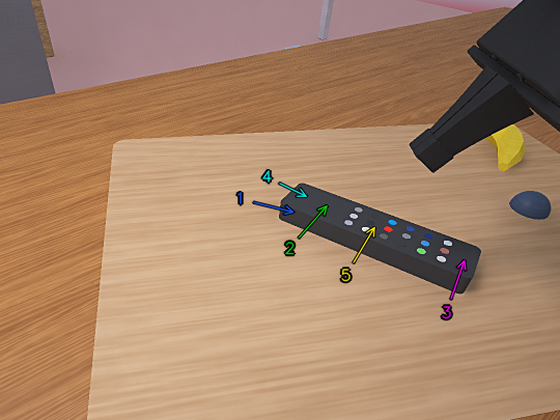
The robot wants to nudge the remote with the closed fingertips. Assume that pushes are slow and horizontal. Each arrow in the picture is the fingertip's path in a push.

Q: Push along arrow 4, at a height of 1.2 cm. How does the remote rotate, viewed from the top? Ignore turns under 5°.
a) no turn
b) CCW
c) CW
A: a
